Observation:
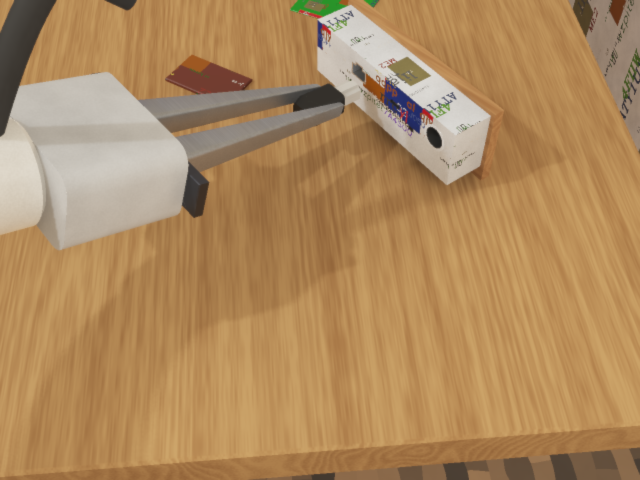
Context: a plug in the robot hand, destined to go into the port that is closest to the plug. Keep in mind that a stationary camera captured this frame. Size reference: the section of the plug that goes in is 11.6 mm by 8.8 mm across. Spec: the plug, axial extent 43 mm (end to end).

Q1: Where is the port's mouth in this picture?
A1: [358, 73]
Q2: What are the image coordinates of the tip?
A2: [354, 89]
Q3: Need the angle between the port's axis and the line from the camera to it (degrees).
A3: 61°
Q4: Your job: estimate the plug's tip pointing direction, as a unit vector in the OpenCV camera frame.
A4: [0.77, -0.43, 0.46]
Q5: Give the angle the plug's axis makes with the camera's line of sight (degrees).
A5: 56°
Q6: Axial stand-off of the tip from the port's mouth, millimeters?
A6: 9.9 mm
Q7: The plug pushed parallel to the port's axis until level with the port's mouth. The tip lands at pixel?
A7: [367, 83]
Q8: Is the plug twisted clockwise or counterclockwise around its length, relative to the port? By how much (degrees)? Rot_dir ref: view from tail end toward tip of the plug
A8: 0°
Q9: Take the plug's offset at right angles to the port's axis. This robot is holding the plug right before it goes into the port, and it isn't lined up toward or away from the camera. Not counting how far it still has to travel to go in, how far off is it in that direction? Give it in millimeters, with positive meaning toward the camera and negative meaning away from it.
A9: +4.4 mm
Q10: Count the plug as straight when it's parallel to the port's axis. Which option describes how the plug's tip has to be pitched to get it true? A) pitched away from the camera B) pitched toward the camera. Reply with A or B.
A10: B
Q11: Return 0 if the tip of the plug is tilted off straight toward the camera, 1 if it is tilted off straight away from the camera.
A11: 1
